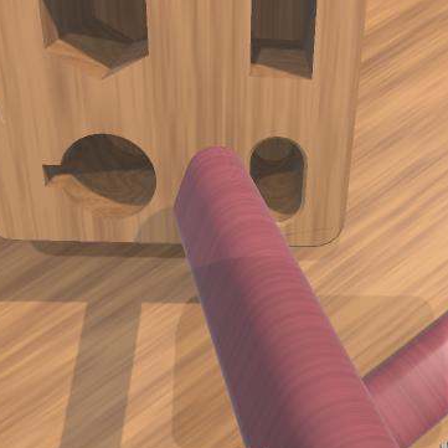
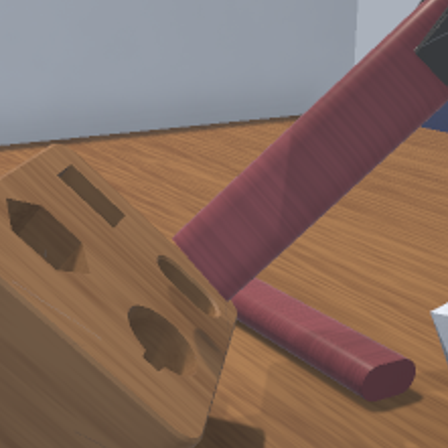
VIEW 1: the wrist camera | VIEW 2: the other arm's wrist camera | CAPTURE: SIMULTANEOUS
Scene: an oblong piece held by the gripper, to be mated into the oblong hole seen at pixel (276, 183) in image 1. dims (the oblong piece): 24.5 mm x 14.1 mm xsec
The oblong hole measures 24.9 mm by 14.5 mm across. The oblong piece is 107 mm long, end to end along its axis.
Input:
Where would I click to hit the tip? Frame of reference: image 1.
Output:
(208, 190)
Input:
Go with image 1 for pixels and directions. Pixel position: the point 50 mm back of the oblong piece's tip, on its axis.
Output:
(263, 322)
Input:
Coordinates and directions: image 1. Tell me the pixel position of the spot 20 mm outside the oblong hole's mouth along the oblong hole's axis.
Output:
(277, 217)
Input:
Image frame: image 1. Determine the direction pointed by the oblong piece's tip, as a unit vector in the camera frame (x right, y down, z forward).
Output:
[-0.34, -0.51, 0.79]
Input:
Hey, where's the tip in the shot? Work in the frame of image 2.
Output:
(200, 270)
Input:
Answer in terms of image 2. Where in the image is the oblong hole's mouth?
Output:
(189, 286)
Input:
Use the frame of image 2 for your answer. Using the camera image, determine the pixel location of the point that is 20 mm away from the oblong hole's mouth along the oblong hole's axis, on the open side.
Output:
(232, 242)
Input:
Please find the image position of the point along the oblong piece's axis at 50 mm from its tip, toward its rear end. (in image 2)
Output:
(331, 148)
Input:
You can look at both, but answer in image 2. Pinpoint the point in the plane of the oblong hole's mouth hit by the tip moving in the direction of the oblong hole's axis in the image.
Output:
(172, 298)
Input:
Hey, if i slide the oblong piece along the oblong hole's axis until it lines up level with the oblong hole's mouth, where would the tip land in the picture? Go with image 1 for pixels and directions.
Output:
(211, 170)
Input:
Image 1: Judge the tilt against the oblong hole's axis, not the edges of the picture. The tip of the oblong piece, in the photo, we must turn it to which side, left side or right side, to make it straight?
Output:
right
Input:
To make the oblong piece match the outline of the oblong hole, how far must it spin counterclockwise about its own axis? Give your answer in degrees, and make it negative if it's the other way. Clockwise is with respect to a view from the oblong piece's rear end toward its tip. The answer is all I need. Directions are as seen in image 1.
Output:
19.3
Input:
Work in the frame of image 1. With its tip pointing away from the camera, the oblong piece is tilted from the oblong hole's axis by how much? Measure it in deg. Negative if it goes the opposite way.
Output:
-4.0
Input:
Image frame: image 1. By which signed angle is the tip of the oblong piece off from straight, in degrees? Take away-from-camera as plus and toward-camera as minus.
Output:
-4.0°
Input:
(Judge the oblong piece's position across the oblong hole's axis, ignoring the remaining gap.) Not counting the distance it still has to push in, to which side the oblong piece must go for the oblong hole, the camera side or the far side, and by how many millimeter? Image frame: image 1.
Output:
To the far side, 2 mm.
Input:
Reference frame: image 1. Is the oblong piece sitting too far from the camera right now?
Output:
No
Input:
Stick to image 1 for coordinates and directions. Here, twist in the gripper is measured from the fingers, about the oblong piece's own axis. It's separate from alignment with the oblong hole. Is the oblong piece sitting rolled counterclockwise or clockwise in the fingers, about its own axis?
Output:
clockwise
